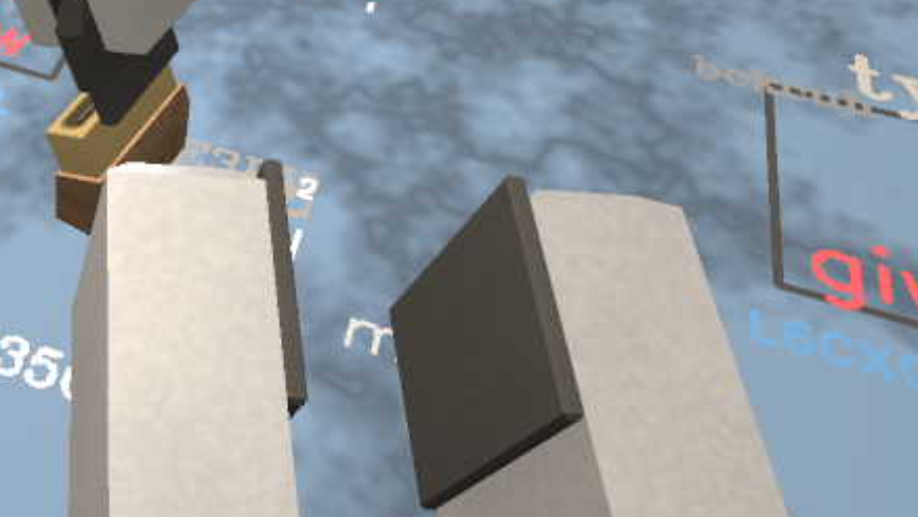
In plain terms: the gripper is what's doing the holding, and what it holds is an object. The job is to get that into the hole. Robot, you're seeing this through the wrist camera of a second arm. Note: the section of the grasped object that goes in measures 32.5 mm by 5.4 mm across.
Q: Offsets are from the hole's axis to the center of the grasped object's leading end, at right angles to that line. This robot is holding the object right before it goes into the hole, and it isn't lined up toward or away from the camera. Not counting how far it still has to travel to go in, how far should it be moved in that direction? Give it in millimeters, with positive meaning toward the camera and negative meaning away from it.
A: -11.8 mm
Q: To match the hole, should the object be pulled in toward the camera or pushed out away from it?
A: Pushed out
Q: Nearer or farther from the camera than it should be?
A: nearer
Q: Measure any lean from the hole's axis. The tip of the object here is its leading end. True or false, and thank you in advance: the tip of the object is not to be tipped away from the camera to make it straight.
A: True
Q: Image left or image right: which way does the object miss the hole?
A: Image right
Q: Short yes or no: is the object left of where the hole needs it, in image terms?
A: No
